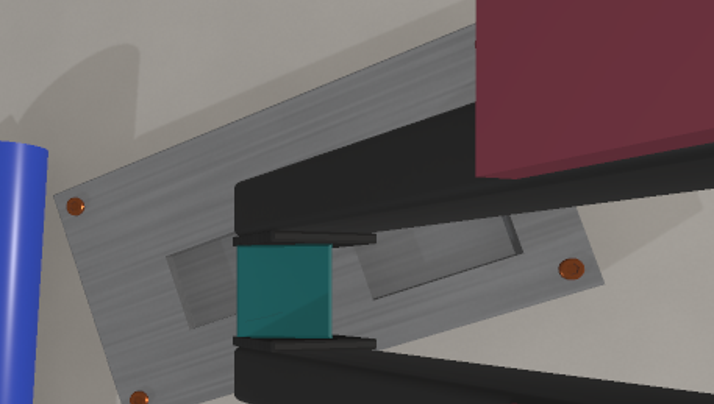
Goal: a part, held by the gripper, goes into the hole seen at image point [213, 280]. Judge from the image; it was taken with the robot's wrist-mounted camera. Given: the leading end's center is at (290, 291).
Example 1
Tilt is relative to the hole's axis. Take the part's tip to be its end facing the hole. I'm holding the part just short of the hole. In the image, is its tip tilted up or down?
Down
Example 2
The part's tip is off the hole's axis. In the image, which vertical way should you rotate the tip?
Up
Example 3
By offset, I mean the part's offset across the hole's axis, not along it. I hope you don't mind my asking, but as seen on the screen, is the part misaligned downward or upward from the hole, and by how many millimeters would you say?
Downward, 2.2 mm
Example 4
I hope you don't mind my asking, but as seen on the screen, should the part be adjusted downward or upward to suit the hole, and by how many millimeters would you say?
Upward, 2.2 mm
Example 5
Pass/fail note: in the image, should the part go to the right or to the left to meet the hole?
To the left
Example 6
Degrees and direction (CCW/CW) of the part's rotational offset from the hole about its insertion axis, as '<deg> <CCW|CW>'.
19 CW
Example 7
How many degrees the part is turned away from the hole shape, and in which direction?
19° clockwise
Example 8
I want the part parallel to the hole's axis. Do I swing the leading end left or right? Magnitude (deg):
right, 1 degree
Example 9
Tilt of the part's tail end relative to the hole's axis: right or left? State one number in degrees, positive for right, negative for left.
1
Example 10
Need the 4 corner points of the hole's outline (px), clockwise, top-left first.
(165, 256), (238, 230), (264, 305), (189, 329)
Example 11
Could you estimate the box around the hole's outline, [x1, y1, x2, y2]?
[165, 230, 264, 329]
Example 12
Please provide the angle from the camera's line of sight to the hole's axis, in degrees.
10 degrees
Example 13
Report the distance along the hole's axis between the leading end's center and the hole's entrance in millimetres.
Hard to tell from nearly end-on: probably 11 to 30 mm. A look from the side would help.
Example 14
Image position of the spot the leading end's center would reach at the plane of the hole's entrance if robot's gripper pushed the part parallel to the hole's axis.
(294, 289)
